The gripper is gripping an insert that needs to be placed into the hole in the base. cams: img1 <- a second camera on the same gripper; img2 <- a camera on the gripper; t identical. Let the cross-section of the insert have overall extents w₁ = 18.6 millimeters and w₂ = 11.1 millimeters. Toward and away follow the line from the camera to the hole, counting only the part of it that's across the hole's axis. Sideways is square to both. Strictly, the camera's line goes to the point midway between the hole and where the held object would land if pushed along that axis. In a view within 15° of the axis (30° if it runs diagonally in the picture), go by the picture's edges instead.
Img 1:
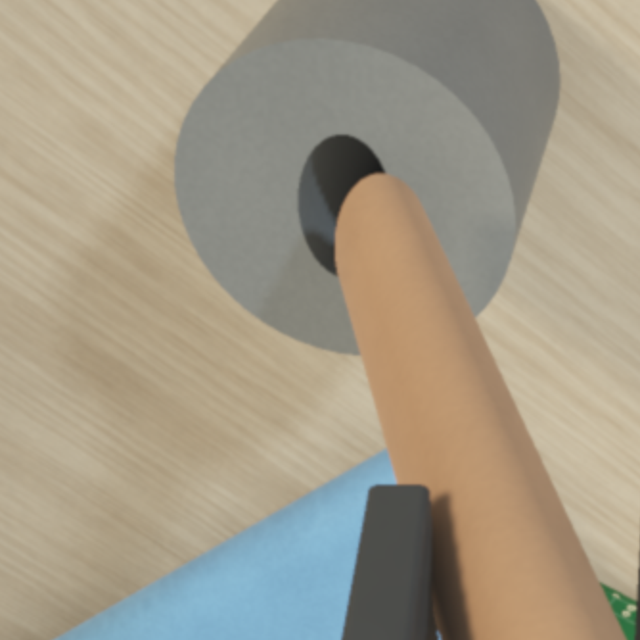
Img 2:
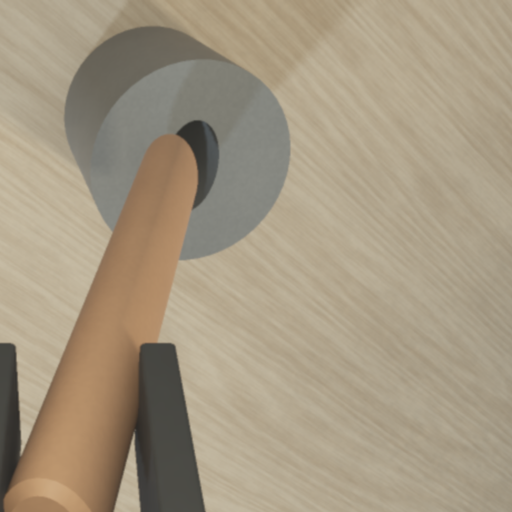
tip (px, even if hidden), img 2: (169, 177)
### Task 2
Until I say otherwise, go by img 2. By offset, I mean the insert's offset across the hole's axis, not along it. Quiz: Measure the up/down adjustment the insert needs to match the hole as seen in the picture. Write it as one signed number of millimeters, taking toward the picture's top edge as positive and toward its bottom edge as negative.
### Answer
-0.7 mm
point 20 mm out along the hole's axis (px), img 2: (220, 202)
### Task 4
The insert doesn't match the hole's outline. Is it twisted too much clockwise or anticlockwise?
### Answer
anticlockwise
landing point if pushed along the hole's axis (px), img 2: (159, 165)
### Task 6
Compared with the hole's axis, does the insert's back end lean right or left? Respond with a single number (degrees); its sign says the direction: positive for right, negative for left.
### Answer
-22
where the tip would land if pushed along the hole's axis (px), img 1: (397, 218)
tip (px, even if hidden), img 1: (383, 249)
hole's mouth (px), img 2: (190, 167)
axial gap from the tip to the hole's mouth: 7.5 mm
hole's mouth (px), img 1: (345, 209)
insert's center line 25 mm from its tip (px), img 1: (418, 345)
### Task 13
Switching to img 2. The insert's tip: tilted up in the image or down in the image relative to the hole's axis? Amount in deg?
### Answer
7° up
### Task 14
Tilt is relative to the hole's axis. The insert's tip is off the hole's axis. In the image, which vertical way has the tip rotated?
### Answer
Up
